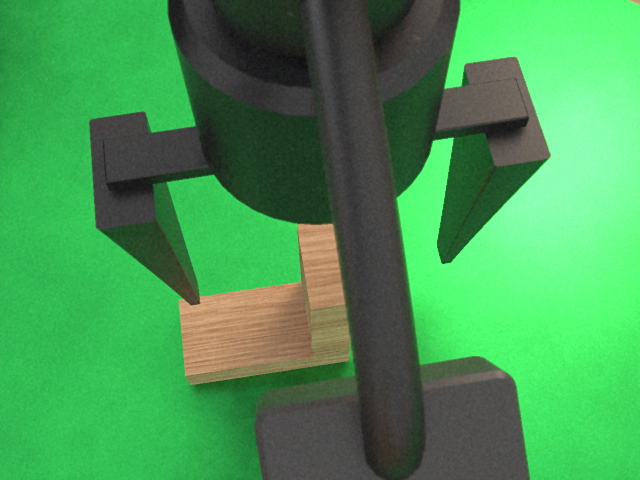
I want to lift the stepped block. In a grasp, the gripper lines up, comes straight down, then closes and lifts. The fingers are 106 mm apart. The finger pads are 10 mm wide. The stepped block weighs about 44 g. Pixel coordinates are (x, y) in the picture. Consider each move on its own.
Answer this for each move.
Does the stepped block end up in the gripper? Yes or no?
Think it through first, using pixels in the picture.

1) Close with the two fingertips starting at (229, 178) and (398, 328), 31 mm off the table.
Way in: clear.
The fingers overlap it by 41 mm from their tips.
They meet a corner or a slope.
That's too steep for friction to hold.
Answer: No

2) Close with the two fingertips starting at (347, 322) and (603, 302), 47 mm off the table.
Way in: a finger hits the stepped block at (339, 289).
Answer: No
